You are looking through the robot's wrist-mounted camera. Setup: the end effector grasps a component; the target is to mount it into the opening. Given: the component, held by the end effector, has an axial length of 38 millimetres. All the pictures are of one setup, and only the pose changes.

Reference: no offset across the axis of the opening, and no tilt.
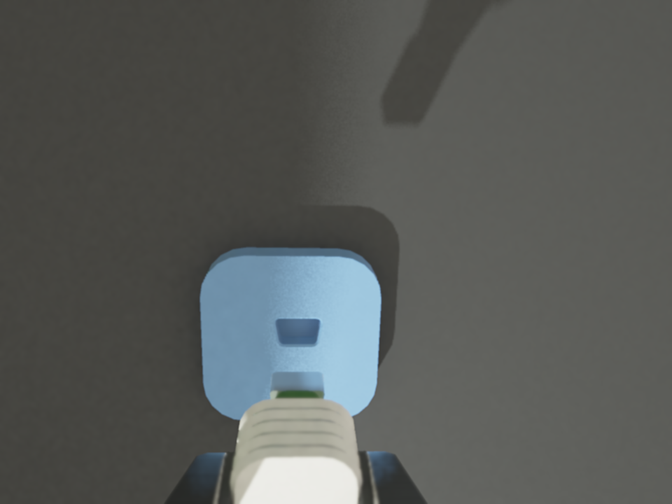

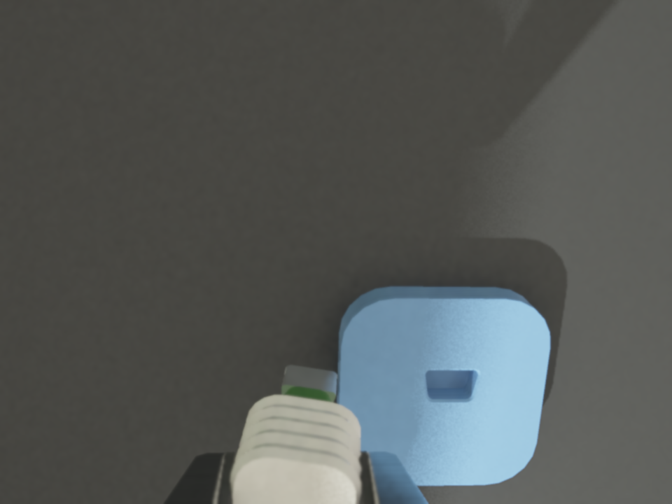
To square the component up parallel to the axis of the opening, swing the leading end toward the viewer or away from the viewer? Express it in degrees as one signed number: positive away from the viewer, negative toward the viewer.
1
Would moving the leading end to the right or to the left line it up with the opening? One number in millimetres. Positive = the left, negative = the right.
-32
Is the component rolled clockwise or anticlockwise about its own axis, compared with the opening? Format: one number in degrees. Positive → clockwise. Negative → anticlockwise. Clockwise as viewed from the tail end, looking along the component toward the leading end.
7

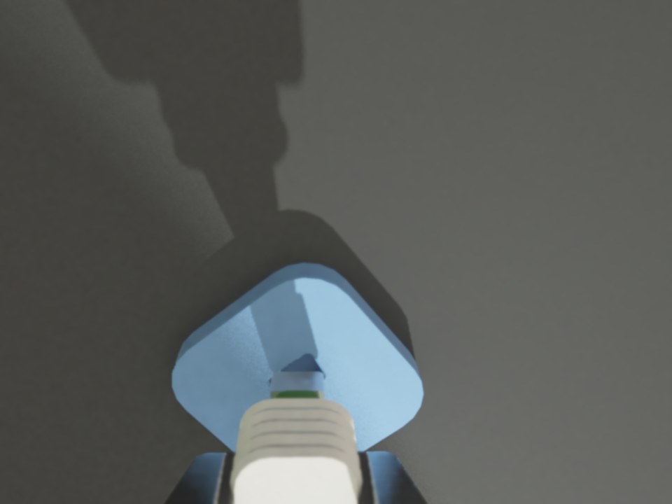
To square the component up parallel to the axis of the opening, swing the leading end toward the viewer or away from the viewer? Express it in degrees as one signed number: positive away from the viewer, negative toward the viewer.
-8
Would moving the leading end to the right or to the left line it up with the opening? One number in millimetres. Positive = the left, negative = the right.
0
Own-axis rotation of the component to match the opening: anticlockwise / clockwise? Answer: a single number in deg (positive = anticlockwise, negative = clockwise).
40

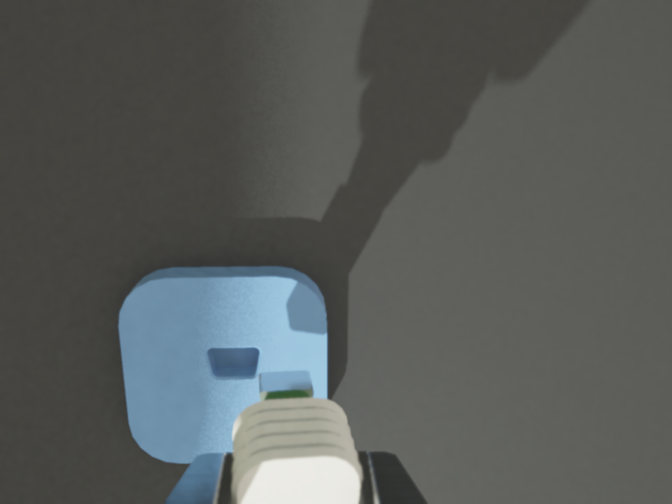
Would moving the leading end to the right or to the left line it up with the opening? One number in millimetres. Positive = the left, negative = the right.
12
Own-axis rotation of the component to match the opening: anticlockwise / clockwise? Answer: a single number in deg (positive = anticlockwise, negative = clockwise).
1

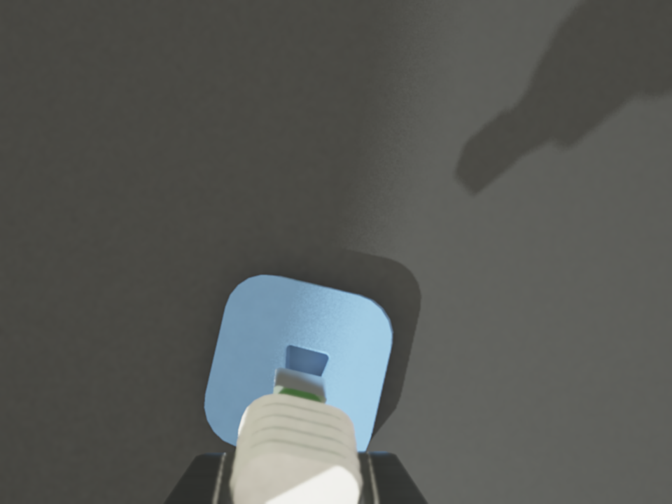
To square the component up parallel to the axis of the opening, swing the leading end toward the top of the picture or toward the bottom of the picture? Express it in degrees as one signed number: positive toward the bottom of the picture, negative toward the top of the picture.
20
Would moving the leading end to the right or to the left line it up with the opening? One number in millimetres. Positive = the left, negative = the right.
5
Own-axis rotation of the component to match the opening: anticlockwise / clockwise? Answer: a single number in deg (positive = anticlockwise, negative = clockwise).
5

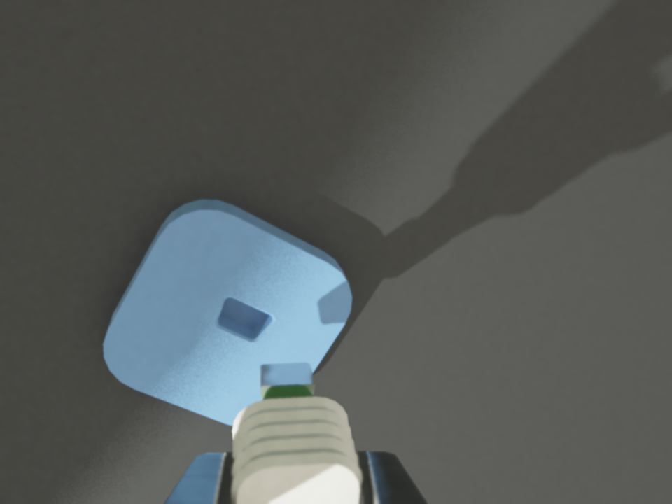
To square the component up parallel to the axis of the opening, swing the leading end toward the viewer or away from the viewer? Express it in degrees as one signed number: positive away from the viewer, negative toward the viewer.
0
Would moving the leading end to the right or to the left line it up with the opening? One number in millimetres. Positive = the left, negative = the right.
8
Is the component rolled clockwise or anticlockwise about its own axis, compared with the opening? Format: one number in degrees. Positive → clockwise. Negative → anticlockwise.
-30
